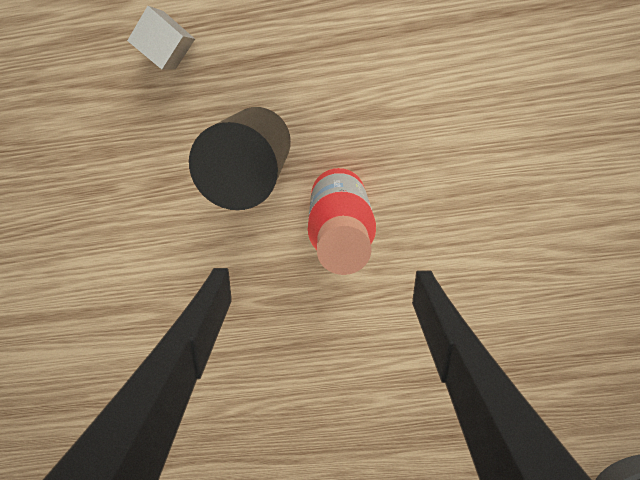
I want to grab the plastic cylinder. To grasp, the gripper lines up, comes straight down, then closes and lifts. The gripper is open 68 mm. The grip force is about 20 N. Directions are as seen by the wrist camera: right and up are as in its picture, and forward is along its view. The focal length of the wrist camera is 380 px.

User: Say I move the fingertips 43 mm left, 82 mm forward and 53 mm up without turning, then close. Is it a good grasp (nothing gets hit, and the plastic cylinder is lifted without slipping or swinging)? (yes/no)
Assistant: yes

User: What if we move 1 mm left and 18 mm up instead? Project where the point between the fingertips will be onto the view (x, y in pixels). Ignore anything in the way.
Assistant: [318, 238]

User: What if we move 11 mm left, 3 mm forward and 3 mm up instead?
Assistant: [292, 276]
